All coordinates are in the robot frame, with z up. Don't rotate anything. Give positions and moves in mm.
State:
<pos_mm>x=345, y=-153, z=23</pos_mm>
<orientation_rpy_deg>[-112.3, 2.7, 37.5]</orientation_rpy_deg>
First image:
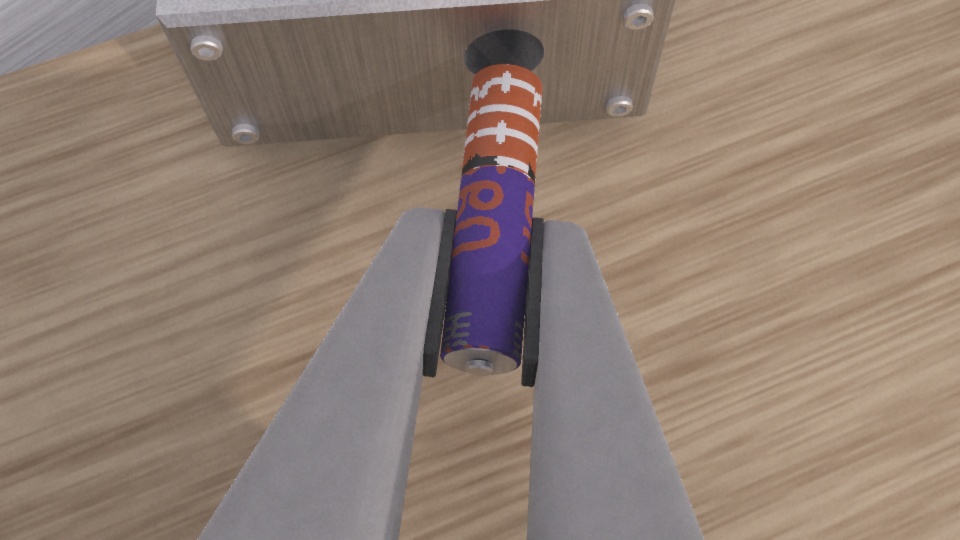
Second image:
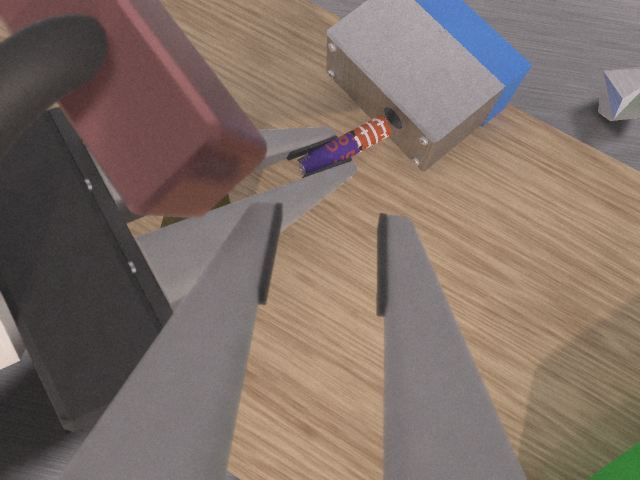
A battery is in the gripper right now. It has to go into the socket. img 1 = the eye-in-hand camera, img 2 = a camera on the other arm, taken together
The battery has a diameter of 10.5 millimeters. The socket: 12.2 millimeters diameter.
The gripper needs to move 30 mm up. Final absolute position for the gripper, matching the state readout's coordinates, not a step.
x=345, y=-153, z=53
